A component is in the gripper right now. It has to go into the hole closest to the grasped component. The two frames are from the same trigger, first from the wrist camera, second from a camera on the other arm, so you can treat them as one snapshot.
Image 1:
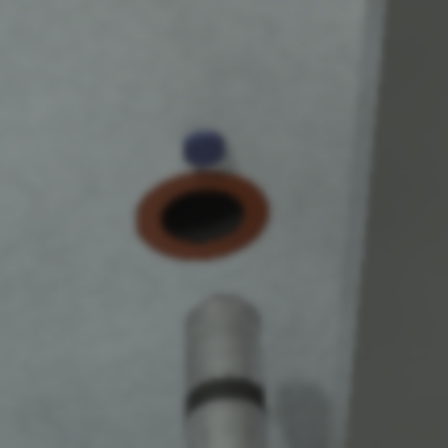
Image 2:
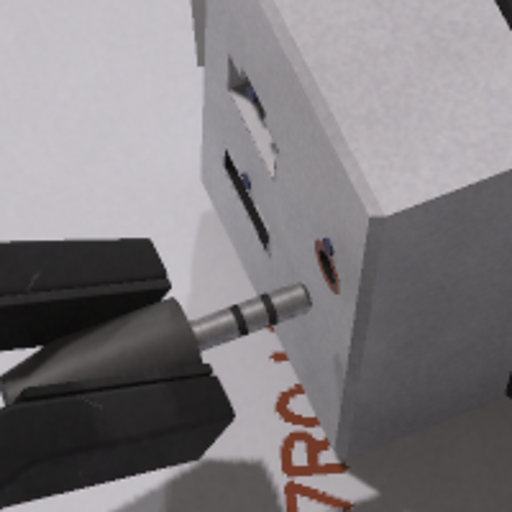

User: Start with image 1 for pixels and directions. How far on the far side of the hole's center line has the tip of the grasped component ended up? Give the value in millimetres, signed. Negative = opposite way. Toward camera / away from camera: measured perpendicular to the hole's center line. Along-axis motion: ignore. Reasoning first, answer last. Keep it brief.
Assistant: Image 1: leading end at (222, 311), hole at (202, 216)
Image 2: leading end at (307, 295), hole at (327, 266)
Let g be the gap along the axis, d the offset away from image 1's camera, and s the offset to the right in image 1
s ≈ 0.7 mm
In image 1 it looks 4.0 mm out along the axis: 0.8 g + 0.6 d = 4.0
In image 2 it looks 3.1 mm out along the axis: 0.97 g + 0.21 d - 0.1 s = 3.1
Solving: g = 2.6 mm, d = 3.2 mm
Answer: 3.2

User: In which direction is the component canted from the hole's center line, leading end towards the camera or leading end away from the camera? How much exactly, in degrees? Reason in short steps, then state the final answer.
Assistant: If it were straight, the component would be seen about 56° from end-on
It's seen about 56° from end-on
Its back end leans 56 - 56 = 0°
Answer: 0°

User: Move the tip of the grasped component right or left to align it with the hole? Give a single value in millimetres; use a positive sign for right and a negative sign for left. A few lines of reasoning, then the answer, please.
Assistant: Leading end at (222, 311), hole at (202, 216)
Gap along the axis ≈ 2.6 mm
Pushed straight in, it lands at (219, 260)
Its miss has a component of 15.7 px right
Scale that way ≈ 21.45 px/mm
Offset = 15.7 / 21.45 = 0.7 mm
Answer: -0.7
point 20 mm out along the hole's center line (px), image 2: (155, 332)
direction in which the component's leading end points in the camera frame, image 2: [0.92, -0.34, 0.19]
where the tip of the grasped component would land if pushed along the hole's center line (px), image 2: (329, 287)

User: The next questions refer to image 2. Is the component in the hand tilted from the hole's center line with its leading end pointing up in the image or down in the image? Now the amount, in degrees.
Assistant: 1° down
